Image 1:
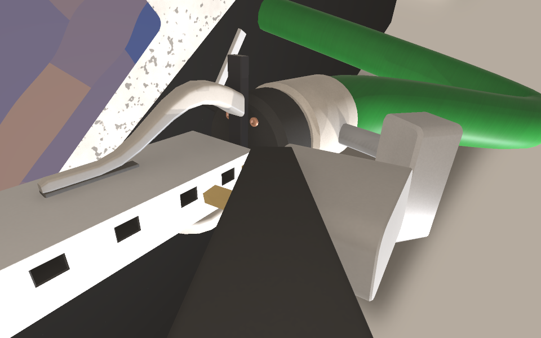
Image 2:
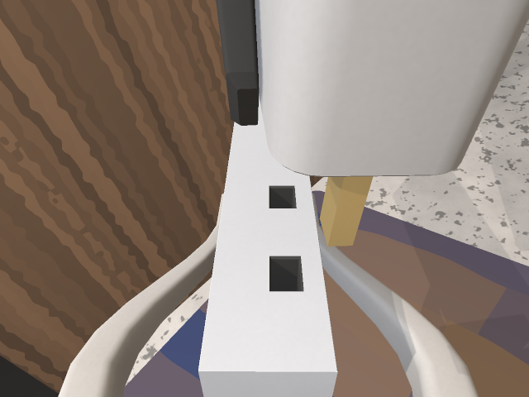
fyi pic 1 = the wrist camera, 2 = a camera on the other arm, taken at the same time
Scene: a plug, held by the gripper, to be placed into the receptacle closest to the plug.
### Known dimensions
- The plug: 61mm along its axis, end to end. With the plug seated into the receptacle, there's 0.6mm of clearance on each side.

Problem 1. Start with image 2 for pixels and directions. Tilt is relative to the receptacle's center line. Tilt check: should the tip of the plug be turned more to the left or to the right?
right
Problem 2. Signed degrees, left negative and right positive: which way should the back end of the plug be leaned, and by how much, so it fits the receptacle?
-4°
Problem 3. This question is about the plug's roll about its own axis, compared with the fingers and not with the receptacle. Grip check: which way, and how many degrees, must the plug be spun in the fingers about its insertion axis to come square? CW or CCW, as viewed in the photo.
CW 2°
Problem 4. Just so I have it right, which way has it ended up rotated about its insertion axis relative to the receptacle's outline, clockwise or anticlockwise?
Anticlockwise
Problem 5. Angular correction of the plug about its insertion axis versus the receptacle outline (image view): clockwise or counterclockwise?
clockwise
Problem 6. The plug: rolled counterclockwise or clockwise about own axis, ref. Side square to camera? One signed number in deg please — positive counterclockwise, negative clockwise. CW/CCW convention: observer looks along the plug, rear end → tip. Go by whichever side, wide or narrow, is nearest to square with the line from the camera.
19
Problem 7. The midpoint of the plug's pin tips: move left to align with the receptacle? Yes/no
Yes
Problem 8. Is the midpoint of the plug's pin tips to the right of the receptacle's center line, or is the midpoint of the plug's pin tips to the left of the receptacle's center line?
Right
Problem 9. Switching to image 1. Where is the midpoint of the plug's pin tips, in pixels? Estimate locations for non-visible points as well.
(228, 179)
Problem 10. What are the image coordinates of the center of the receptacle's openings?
(210, 186)
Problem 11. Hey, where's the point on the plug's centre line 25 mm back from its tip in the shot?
(285, 196)
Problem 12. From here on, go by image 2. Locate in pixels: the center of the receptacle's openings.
(283, 230)
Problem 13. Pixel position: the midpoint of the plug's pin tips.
(321, 190)
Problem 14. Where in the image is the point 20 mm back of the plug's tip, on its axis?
(341, 88)
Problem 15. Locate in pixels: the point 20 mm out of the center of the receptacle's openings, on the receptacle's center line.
(287, 144)
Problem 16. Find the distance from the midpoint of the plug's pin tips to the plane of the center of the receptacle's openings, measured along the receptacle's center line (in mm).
10
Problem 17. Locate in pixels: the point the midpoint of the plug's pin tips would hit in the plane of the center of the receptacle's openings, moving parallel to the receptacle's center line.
(316, 231)
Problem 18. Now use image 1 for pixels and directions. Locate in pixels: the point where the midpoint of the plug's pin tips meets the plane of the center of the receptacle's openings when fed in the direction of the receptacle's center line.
(209, 171)
